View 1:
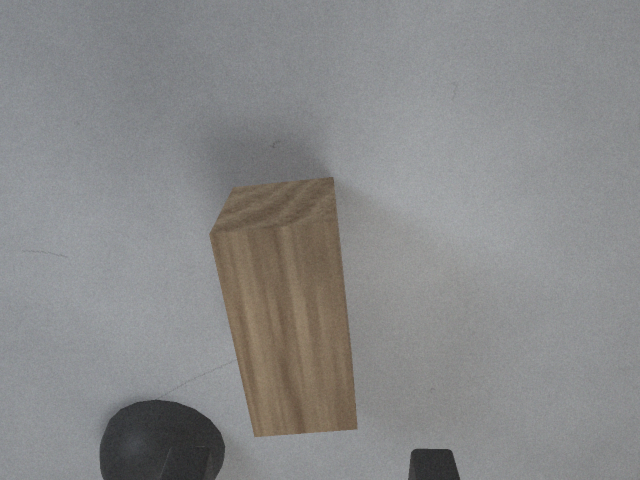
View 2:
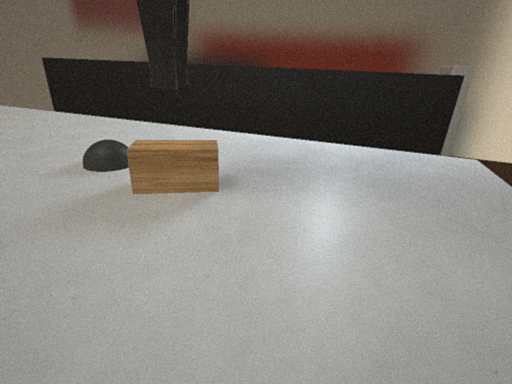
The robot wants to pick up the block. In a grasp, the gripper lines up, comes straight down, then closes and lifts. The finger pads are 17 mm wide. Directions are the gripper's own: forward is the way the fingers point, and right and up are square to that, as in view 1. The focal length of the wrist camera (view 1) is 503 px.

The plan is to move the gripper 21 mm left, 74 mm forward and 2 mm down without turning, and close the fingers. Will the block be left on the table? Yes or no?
Yes
